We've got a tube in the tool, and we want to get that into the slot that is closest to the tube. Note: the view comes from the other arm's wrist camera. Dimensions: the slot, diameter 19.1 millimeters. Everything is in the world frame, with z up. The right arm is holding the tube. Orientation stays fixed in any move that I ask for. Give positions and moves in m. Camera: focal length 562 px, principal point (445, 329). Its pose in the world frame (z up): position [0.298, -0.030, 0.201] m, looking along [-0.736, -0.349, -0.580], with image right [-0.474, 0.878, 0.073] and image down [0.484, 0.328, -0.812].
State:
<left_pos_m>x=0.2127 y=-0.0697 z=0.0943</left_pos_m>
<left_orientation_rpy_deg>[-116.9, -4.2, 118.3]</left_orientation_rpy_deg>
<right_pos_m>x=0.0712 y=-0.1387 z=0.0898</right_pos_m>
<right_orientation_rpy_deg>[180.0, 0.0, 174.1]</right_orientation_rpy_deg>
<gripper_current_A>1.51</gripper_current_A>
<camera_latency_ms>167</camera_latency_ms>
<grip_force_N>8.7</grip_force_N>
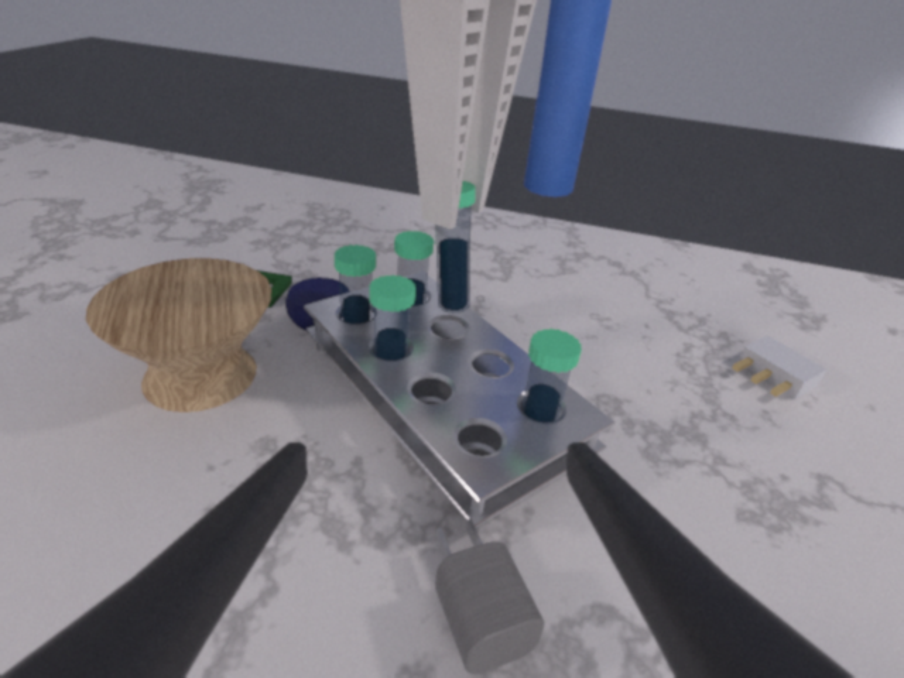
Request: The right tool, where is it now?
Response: x=0.0712 y=-0.1387 z=0.0898
